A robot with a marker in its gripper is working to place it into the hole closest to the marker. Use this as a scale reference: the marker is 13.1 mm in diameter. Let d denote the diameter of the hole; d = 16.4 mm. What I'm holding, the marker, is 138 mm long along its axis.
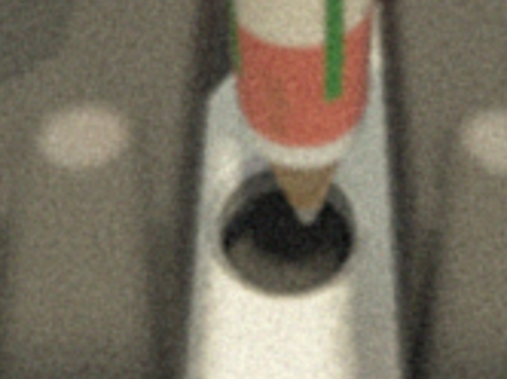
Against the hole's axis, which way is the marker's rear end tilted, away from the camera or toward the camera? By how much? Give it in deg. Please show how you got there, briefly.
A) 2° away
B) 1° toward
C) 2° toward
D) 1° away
If it were straight, the marker would be seen about 25° from end-on
It's seen about 23° from end-on
Its rear end leans 25 - 23 = 2° toward the camera, so its bottom points away from the camera
Answer: C

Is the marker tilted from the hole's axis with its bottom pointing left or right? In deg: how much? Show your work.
Bottom at [307, 218]
30 mm back along its center line: [303, 94]
If it were straight, that would be at [310, 87]
The difference has a component of 7.2 px left
At about 10.14 px/mm, that's 7.2 / 10.14 = 0.7 mm
Its rear end leans asin(0.7 / 30) = 1° that way, so its bottom points right
Answer: Right, 1°

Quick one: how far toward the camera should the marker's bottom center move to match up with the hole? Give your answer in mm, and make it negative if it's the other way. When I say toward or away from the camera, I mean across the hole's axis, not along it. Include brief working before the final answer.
Bottom at [307, 218], hole at [287, 222]
Gap along the axis ≈ 1.1 mm
Pushed straight in, it lands at [306, 222]
Its miss has a component of 0.6 px away from the camera
Scale that way ≈ 7.94 px/mm
Offset = 0.6 / 7.94 = 0.1 mm
Answer: 0.1
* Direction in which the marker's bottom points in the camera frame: [0.00, 0.57, 0.82]
